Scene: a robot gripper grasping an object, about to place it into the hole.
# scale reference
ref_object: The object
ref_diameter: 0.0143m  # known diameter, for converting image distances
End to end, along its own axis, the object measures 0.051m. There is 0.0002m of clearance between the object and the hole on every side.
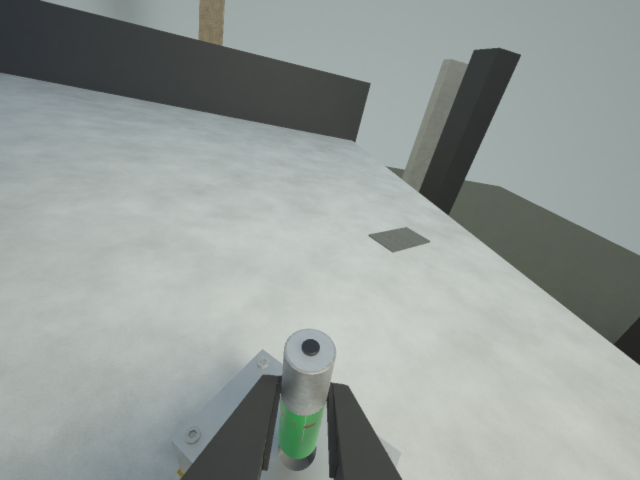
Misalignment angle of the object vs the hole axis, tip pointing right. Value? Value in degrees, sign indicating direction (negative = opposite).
2

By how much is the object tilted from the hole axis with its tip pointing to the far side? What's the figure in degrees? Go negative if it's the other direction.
-1

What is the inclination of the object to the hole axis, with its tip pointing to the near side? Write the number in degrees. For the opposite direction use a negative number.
1

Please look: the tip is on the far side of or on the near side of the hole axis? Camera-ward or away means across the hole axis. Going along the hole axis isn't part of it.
near side

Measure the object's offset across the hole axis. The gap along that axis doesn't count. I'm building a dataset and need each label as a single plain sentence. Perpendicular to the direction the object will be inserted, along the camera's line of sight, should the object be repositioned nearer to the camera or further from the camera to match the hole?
It should be repositioned further from the camera.
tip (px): [297, 436]
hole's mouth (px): [297, 447]
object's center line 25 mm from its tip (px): [303, 398]
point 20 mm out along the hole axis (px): [302, 423]
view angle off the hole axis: 21 deg
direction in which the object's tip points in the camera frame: [-0.11, 0.84, 0.54]
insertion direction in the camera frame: [-0.13, 0.82, 0.56]
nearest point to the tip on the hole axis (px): [300, 434]
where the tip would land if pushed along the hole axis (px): [295, 449]
